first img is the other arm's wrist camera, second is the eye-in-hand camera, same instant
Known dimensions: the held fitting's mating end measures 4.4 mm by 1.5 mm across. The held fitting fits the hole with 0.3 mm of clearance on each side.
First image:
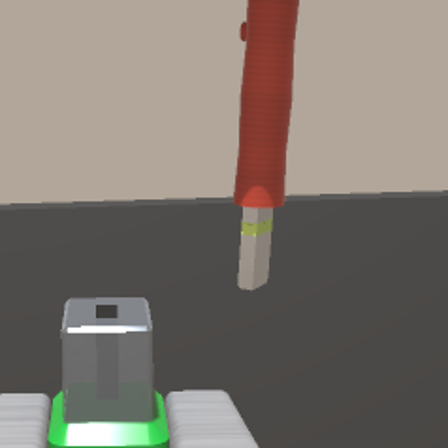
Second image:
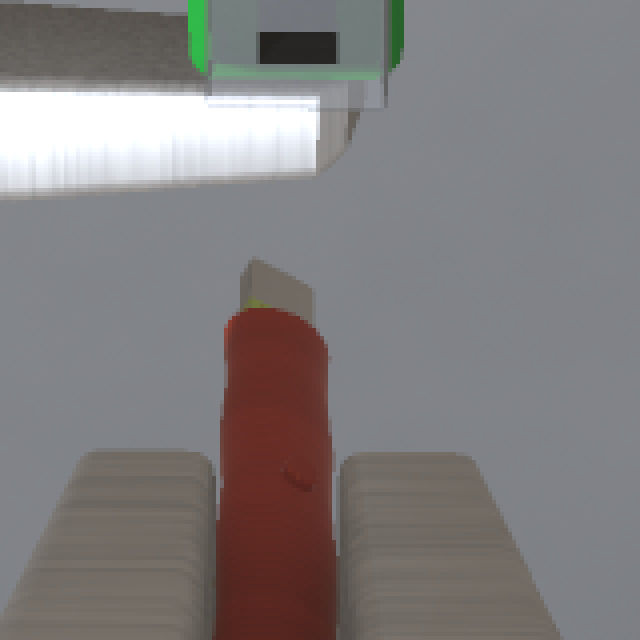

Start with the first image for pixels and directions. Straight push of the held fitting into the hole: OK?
No. Swing the held fitting's rear end 4° to the left, pivoting on its leading end. Turn it 29° anticlockwise, as seen from its rear end. Move the held fitting 14 mm to the left. Then slide it straight in.
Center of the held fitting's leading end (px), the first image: (252, 285)
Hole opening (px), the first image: (106, 311)
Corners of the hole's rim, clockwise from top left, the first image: (96, 304), (117, 304), (117, 318), (96, 318)
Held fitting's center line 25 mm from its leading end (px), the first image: (271, 30)
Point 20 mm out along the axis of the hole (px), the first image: (104, 111)
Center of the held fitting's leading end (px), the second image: (276, 279)
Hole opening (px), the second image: (297, 47)
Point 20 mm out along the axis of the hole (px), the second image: (300, 165)
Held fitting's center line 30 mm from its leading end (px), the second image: (276, 572)
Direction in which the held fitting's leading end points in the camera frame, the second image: [0.02, -0.30, 0.95]
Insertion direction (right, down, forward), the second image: [0.02, -0.24, 0.97]
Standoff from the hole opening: 3 mm
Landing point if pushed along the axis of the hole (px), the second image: (276, 261)
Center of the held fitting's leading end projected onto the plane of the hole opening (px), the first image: (252, 312)
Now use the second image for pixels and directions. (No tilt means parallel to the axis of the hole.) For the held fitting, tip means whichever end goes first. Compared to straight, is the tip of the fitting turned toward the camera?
Yes
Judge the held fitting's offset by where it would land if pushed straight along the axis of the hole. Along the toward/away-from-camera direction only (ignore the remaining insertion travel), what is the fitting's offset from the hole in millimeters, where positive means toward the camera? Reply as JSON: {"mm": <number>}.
{"mm": -14}
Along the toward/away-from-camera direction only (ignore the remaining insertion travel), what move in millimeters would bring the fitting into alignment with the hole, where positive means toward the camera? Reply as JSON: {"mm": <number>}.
{"mm": 14}
